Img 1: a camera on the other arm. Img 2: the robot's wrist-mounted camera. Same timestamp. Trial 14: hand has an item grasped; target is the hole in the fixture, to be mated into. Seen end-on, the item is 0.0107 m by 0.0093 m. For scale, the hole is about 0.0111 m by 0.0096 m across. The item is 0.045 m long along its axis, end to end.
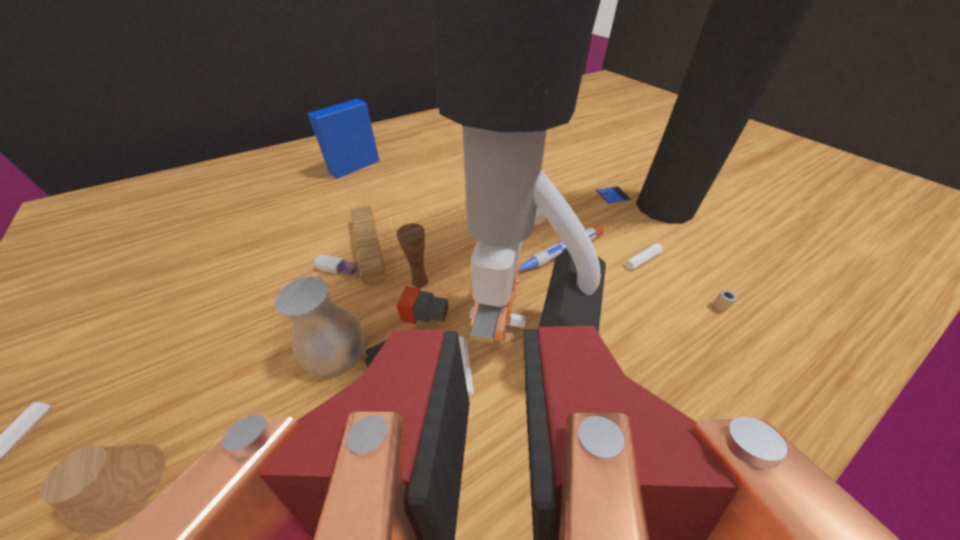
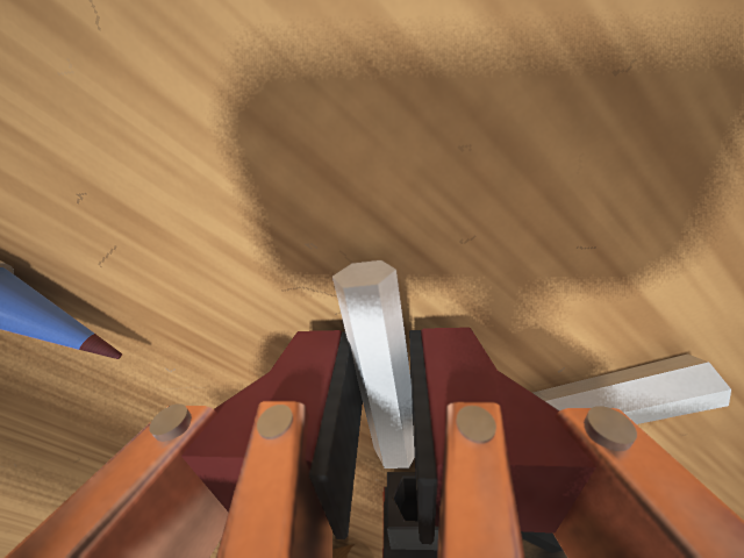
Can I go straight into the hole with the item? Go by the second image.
No. Swing the item's back end 3° right and 4° closer to the camera, pivoting on its tip. Move the item 3.3 mm right and 1.9 mm closer to the camera. Then guide it straight in.
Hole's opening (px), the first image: (446, 310)
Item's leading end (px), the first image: (471, 312)
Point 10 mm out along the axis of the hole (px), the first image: (457, 312)
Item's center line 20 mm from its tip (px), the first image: (494, 316)
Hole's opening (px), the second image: (414, 497)
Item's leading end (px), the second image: (396, 447)
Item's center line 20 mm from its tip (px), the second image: (384, 385)
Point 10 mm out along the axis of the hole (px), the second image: (413, 478)
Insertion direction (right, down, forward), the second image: [0.11, 0.86, 0.50]
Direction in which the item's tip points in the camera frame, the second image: [0.16, 0.89, 0.43]
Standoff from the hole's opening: 20.6 mm
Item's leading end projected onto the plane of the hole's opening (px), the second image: (401, 490)
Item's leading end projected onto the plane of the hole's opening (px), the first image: (447, 308)
